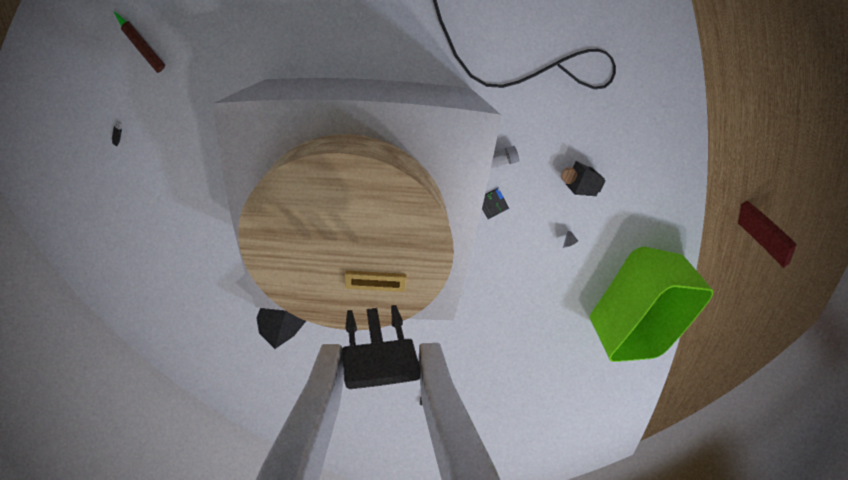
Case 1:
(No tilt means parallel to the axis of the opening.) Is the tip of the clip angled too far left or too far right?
Too far left
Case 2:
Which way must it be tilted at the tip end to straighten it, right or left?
right
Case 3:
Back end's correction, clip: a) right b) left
b
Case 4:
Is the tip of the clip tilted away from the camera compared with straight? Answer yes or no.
yes
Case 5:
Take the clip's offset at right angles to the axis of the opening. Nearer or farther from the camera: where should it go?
farther
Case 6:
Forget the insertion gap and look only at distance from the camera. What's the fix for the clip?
Move it away from the camera.
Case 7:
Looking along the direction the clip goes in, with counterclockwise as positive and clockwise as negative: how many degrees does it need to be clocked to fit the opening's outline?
-4.7°
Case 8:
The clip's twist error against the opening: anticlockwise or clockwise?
The twist error is anticlockwise.
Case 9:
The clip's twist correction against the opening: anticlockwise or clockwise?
The twist correction is clockwise.
